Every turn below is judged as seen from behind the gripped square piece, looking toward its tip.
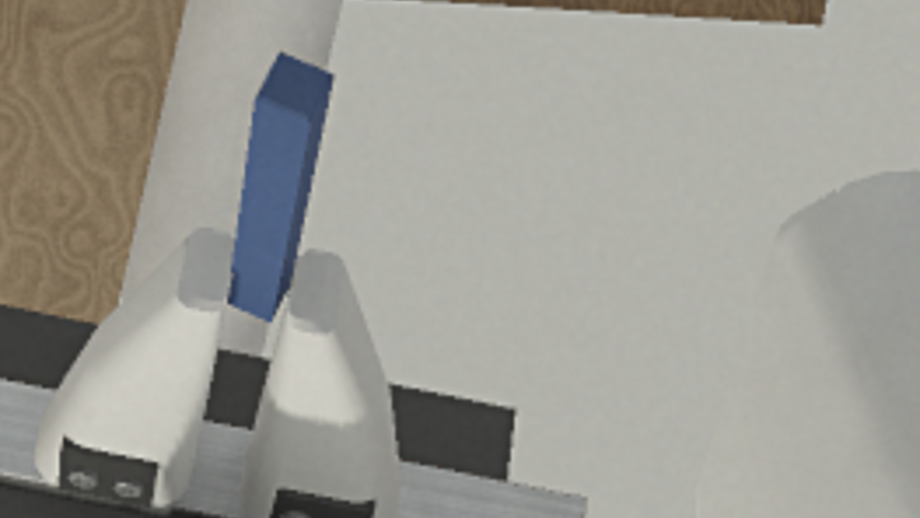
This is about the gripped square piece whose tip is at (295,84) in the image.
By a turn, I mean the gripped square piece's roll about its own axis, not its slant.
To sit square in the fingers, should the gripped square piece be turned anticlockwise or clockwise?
clockwise
